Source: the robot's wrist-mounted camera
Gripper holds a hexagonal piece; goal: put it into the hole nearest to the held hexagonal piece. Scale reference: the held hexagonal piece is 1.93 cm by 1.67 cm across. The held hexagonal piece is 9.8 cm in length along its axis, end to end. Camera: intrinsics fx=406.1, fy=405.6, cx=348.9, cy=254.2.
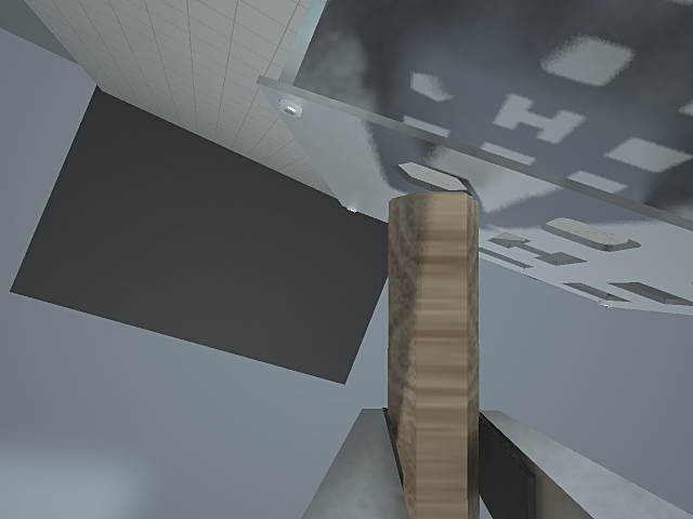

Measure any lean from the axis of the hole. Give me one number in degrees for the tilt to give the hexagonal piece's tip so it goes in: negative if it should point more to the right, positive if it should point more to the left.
-21°
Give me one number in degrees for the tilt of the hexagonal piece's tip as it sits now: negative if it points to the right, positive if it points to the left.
+21°
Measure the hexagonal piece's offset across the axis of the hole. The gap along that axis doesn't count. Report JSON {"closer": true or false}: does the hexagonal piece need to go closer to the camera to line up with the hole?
{"closer": false}
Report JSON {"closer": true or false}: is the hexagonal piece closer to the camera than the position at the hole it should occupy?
{"closer": true}
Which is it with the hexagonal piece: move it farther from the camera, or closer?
Move it farther from the camera, 3 mm.
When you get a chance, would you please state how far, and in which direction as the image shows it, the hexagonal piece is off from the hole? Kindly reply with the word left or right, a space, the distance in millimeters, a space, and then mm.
right 2 mm
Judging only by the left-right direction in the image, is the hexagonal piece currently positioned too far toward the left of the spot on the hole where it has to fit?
No
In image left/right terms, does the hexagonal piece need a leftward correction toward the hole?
Yes
